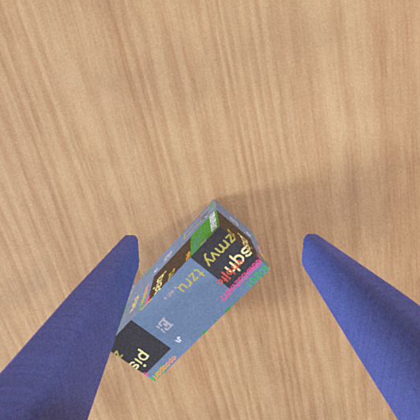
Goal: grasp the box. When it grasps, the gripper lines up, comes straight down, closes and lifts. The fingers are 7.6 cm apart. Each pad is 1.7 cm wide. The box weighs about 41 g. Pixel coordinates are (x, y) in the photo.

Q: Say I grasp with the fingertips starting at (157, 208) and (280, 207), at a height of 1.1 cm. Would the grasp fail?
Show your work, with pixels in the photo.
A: Way in: clear.
The fingers overlap it by 3.9 cm from their tips.
They meet a corner or a slope.
That's too steep for friction to hold.
Answer: Yes
